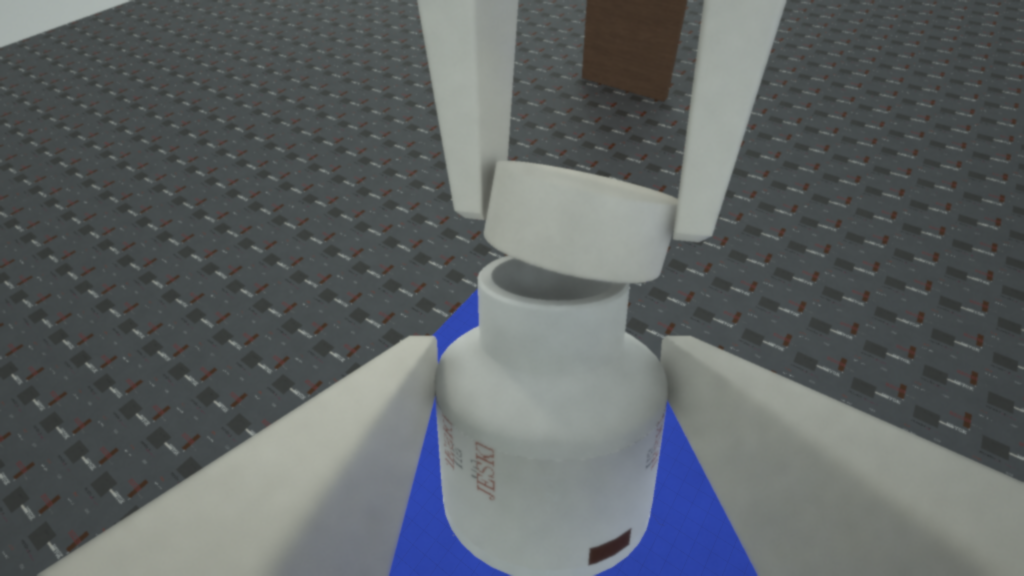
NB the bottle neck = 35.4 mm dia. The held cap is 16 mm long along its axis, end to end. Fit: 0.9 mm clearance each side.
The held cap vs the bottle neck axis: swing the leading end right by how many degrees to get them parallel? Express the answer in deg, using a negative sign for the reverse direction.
+11

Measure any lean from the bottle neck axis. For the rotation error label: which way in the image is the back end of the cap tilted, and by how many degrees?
Right, 11°

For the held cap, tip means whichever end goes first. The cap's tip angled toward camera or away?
toward

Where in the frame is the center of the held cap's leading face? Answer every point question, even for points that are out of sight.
(570, 251)

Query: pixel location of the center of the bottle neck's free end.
(553, 274)

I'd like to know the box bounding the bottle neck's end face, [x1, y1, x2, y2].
[480, 251, 626, 305]

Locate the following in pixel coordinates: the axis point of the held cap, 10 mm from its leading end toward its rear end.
(581, 208)

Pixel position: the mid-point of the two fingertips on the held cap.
(579, 224)

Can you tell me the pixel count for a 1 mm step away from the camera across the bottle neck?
1.6

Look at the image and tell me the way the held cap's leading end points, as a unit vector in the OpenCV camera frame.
[-0.19, 0.93, 0.32]

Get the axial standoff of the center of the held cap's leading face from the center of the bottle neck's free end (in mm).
6

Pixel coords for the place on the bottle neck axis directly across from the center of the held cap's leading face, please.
(553, 251)

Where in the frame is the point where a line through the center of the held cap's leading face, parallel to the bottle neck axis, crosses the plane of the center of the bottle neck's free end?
(569, 274)
